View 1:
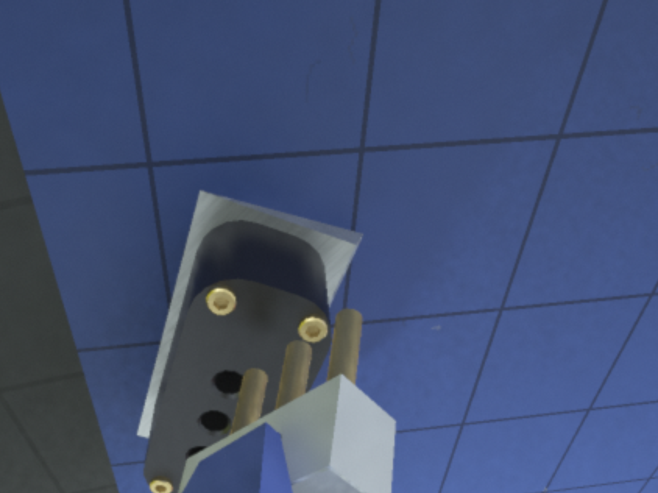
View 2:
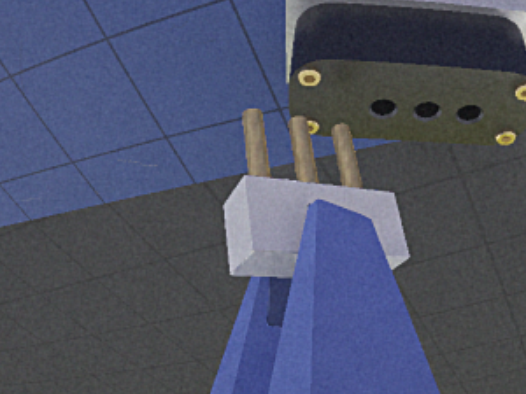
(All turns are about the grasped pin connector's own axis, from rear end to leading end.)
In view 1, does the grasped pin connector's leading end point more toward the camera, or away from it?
Away
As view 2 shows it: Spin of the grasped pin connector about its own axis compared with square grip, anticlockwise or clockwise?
Anticlockwise
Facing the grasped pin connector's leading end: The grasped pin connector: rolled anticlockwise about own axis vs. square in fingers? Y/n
No
